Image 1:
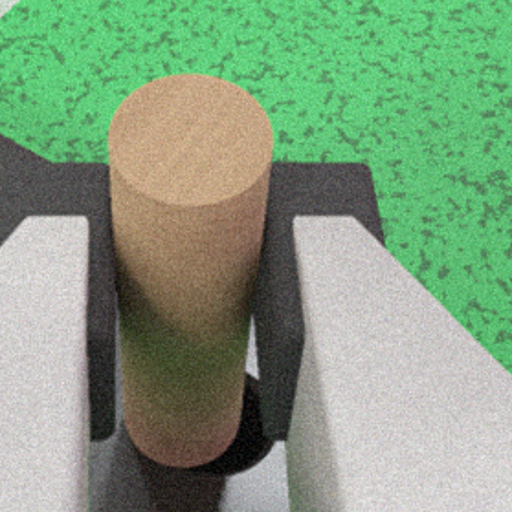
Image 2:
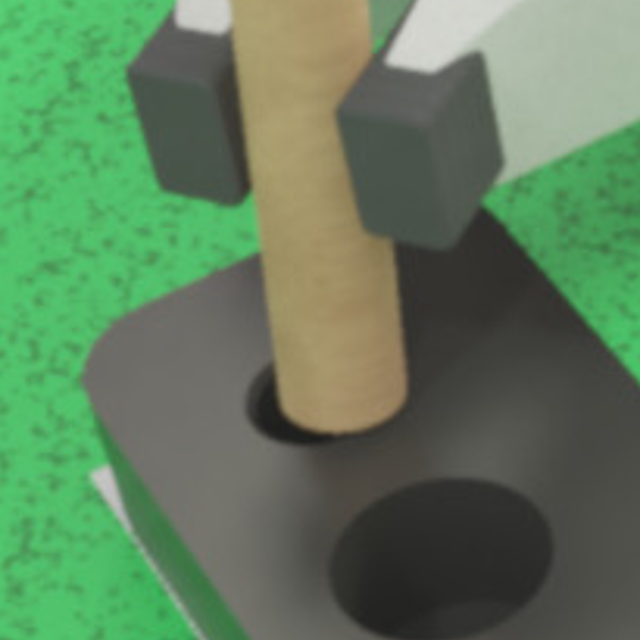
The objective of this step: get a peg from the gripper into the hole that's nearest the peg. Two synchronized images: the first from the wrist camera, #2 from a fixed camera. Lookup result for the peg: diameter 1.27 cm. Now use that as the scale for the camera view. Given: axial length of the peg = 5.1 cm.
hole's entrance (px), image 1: x=212, y=417
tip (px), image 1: x=181, y=411
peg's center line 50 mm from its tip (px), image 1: x=190, y=143
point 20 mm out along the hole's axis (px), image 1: x=222, y=307
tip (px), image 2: x=343, y=393
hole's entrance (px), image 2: x=315, y=394
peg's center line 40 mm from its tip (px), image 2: x=303, y=48
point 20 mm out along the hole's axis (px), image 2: x=277, y=246
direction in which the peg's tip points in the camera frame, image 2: [0.08, 0.76, 0.65]
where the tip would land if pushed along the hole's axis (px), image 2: x=345, y=401
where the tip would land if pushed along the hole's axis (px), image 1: x=181, y=417
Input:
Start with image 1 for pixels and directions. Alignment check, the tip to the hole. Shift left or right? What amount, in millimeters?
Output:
right, 3 mm
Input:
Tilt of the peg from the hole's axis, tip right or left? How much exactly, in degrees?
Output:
0°
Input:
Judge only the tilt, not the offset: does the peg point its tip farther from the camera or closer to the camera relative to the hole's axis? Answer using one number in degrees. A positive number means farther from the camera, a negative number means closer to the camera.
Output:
9
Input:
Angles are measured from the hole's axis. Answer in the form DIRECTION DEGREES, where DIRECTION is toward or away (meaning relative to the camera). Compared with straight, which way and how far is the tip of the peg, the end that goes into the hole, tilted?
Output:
away 9
